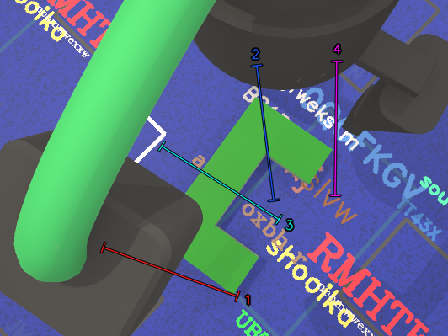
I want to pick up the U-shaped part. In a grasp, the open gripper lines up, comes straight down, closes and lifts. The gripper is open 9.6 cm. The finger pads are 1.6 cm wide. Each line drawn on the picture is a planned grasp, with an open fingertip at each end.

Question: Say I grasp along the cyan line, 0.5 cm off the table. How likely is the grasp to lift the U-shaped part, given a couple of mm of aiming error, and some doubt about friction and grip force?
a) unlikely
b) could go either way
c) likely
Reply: c
